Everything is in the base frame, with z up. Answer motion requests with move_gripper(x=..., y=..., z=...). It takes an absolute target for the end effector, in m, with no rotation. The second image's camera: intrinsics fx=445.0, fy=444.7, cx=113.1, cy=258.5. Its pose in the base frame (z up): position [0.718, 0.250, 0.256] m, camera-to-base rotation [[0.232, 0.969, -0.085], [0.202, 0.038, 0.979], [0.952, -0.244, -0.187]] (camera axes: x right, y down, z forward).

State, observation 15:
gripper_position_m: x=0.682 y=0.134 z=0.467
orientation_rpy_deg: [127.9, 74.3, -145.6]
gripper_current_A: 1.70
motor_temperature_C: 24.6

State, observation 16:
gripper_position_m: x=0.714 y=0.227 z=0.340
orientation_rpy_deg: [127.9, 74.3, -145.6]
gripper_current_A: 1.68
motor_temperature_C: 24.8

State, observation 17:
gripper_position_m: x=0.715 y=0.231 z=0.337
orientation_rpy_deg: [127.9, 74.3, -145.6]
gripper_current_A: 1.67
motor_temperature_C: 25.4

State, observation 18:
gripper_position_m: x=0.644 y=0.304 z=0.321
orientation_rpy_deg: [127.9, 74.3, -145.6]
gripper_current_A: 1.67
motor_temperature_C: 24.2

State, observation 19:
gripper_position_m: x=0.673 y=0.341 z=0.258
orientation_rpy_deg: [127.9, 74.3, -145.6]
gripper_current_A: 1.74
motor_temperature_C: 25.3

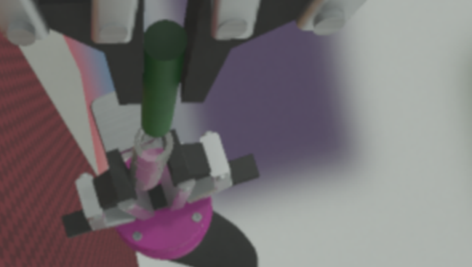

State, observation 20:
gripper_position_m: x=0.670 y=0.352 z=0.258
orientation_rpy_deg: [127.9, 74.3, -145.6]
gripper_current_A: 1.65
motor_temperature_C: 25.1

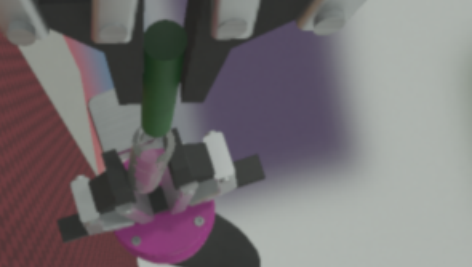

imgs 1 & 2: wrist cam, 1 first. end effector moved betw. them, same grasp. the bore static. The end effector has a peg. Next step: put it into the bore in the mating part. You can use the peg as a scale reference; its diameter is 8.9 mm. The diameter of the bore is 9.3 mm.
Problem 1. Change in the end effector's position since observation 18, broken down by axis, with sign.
x=0.026 y=0.048 z=-0.063
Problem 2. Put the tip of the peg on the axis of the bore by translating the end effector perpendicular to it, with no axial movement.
move_gripper(x=0.671, y=0.352, z=0.258)
